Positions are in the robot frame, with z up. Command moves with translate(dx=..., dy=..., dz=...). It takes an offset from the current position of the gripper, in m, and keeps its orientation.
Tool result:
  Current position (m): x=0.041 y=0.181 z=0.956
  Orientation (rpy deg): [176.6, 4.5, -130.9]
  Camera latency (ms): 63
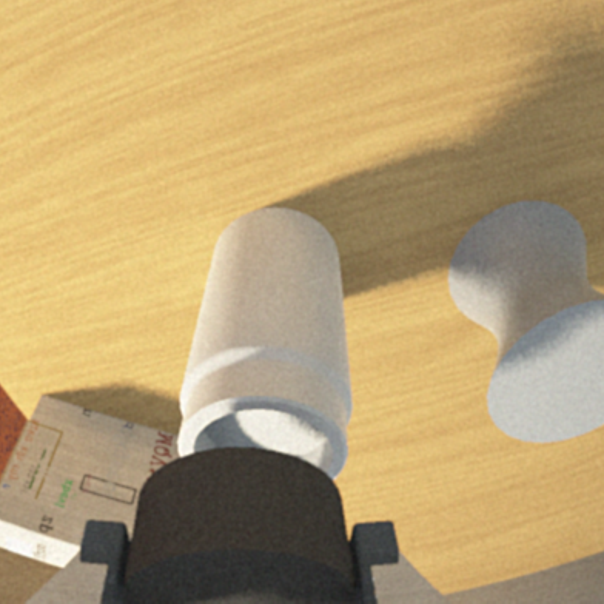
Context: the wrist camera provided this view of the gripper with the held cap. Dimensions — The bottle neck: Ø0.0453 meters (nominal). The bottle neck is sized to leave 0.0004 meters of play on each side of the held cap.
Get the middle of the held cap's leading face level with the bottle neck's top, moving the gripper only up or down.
translate(dx=0.000, dy=0.000, dz=-0.021)
